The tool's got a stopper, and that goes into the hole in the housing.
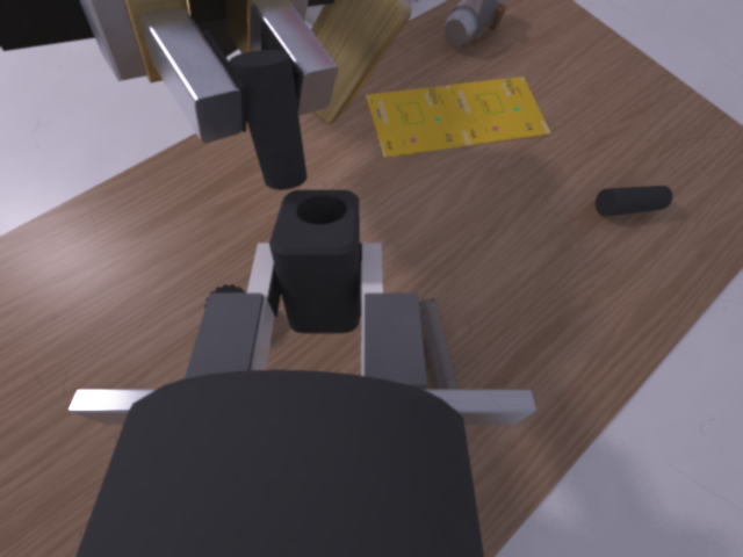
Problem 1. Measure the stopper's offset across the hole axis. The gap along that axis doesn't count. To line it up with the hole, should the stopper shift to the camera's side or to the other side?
the camera's side

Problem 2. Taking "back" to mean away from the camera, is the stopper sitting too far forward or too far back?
too far back

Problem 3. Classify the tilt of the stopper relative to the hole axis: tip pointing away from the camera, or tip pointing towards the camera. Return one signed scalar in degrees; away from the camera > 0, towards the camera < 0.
0

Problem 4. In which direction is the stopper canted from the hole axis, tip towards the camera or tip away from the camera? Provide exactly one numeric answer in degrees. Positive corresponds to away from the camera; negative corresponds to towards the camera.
0
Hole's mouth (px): (321, 209)
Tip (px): (286, 178)
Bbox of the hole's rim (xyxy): [296, 195, 347, 224]
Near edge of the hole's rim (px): (324, 224)
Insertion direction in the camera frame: [0.00, 0.72, 0.70]
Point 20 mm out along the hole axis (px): (316, 154)
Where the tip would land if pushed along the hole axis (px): (286, 183)
